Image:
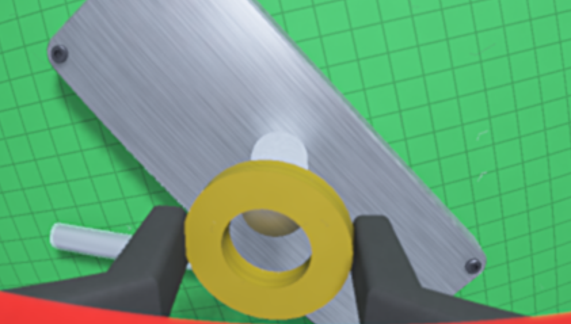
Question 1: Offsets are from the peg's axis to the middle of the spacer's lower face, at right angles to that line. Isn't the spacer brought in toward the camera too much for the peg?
No
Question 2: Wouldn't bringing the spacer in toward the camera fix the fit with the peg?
Yes
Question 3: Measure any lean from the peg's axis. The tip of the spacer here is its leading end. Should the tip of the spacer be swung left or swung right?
It should be swung left.
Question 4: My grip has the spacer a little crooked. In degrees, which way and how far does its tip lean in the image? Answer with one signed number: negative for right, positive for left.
-8°
